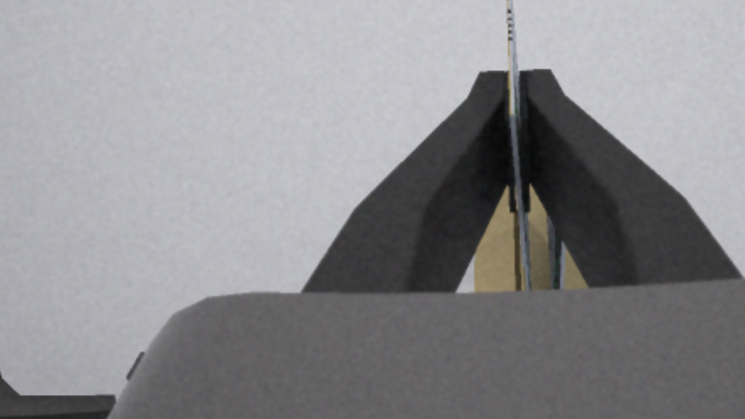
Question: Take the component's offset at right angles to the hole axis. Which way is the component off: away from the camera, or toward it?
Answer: toward

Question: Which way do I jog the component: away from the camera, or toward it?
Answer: away

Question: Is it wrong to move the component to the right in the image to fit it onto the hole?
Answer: Yes

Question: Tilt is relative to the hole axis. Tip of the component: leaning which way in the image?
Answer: Right

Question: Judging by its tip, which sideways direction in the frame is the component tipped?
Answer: Right

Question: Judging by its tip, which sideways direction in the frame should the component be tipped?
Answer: Left
